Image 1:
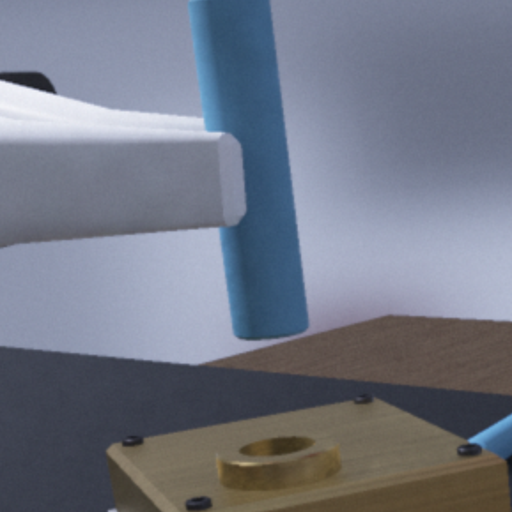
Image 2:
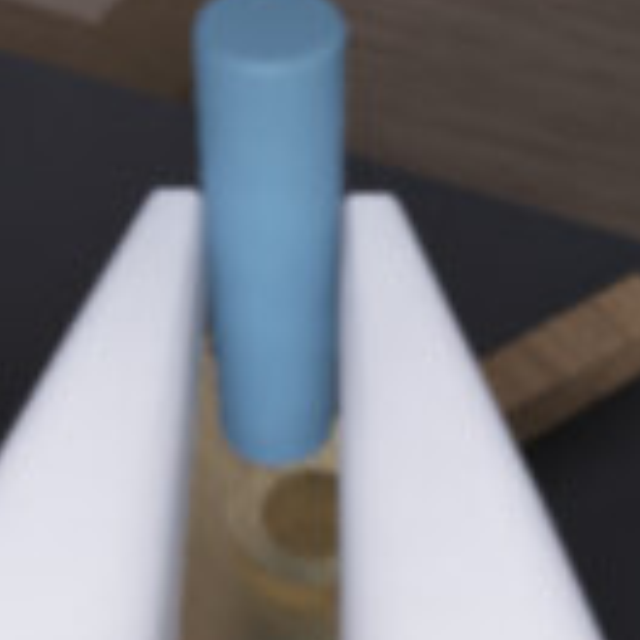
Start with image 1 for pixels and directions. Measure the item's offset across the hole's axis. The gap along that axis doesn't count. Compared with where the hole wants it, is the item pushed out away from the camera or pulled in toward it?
Pushed out

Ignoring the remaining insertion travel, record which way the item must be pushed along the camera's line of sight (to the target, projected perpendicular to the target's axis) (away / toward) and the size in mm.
Toward, 5 mm

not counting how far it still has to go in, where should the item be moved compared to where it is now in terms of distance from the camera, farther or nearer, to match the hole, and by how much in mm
nearer, 5 mm

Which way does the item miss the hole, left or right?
right
